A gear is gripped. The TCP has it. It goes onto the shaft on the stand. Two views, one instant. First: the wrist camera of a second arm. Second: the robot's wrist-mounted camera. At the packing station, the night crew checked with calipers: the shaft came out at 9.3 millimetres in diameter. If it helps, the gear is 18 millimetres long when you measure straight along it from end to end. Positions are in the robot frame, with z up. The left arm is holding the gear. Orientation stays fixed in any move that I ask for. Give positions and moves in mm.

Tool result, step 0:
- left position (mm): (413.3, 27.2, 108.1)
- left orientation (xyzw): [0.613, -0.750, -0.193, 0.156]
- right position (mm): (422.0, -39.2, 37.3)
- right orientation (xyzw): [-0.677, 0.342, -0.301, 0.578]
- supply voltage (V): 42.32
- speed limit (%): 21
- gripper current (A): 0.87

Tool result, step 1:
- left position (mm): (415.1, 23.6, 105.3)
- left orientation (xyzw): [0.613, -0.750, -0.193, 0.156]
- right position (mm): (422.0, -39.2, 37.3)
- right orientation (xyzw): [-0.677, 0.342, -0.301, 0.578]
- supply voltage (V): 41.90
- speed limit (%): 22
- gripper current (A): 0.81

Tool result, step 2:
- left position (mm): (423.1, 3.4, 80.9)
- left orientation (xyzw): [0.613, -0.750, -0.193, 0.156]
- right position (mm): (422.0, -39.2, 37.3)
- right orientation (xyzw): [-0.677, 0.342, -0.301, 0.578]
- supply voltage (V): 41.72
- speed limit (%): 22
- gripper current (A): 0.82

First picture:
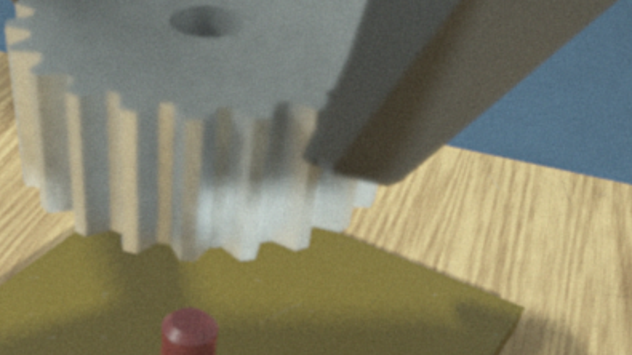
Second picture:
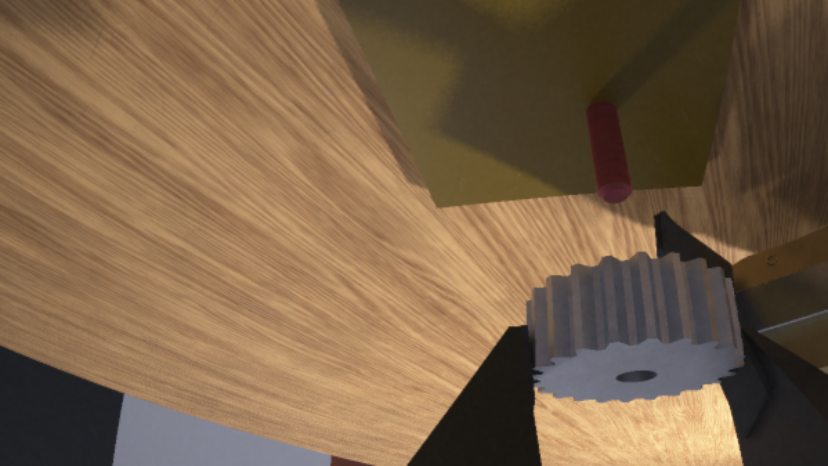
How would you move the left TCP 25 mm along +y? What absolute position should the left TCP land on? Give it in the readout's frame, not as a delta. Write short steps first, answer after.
Now at (423.1, 3.4, 80.9)
Move by (0.0, 25.0, 0.0)
x: 423.1 + 0.0 = 423.1
y: 3.4 + 25.0 = 28.4
z: 80.9 + 0.0 = 80.9
Answer: (423.1, 28.4, 80.9)
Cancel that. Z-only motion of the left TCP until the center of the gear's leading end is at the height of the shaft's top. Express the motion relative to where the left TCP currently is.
(0.0, 0.0, -30.7)
